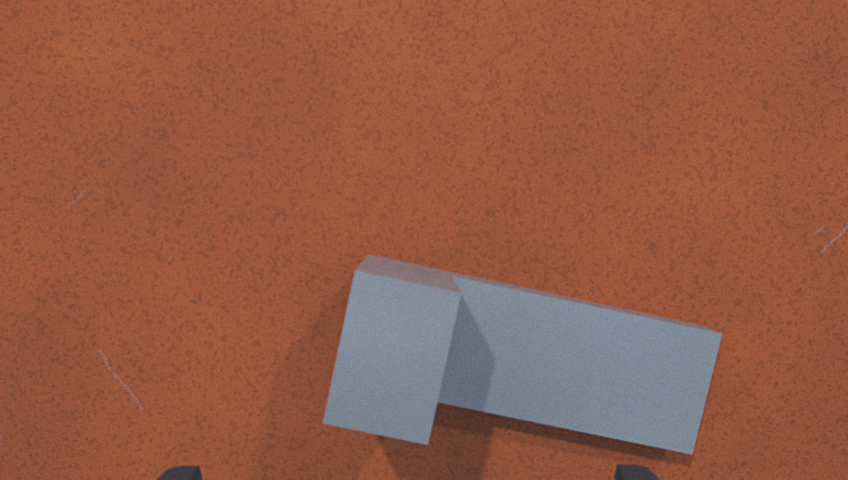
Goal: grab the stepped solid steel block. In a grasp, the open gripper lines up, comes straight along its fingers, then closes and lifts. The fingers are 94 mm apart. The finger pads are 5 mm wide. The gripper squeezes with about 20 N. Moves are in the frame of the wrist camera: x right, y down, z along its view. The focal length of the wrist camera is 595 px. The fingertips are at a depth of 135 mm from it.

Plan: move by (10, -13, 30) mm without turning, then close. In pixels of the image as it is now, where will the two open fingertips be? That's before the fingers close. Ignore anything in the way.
(278, 382) and (617, 382)

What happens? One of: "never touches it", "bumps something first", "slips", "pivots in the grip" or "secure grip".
secure grip

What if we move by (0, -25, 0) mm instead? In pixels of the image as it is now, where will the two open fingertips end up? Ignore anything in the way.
(201, 363) and (615, 363)

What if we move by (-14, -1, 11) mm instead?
(161, 449) and (544, 448)
